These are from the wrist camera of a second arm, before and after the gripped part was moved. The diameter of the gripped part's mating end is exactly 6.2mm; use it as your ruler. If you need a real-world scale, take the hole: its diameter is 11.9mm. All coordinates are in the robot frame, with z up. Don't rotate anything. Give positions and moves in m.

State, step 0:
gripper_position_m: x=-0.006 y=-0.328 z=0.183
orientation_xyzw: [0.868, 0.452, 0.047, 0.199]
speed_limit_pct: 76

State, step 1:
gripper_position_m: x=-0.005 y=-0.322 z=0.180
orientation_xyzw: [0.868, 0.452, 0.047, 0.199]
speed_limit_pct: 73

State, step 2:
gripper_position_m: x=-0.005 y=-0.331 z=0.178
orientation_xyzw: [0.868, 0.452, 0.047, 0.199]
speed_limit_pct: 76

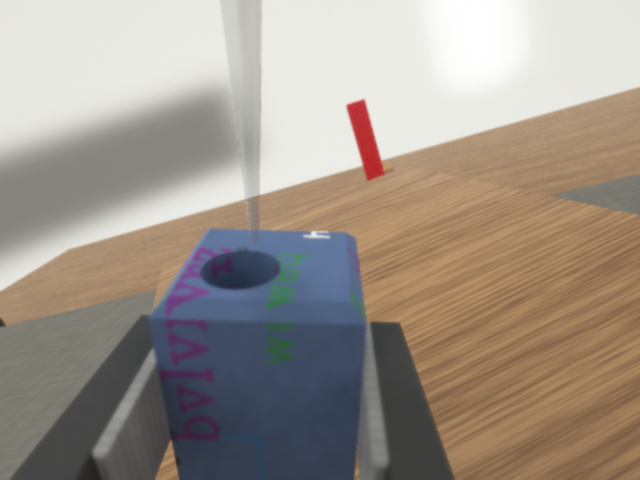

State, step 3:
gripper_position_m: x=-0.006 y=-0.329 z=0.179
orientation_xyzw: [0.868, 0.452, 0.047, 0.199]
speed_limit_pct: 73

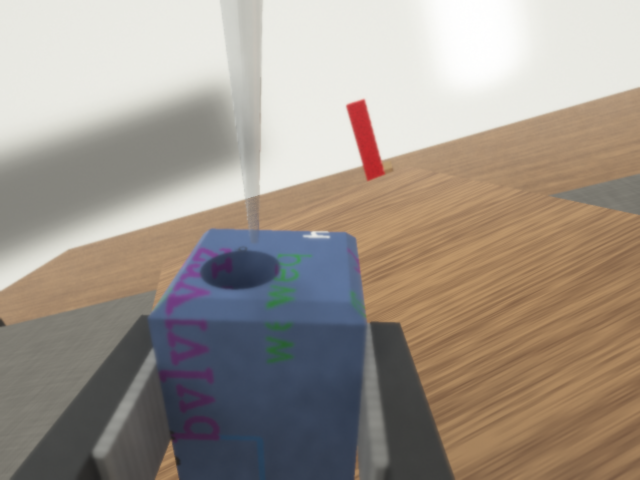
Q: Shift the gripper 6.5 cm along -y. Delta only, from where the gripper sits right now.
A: x=0.000 y=-0.065 z=0.000

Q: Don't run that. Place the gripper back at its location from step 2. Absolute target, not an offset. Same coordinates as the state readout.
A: x=-0.005 y=-0.331 z=0.178
